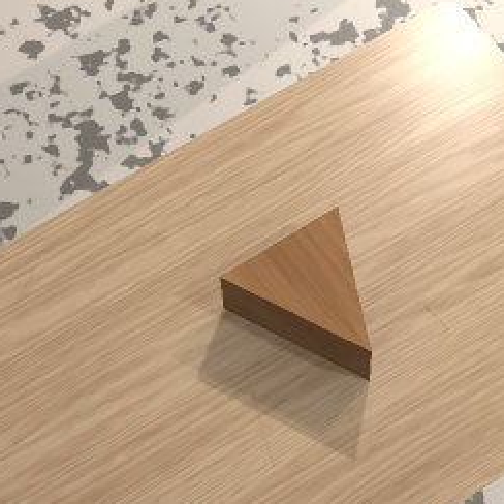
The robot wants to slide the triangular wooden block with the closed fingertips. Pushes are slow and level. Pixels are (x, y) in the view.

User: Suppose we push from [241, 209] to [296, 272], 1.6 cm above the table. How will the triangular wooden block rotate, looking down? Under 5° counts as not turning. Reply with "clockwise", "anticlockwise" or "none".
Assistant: none
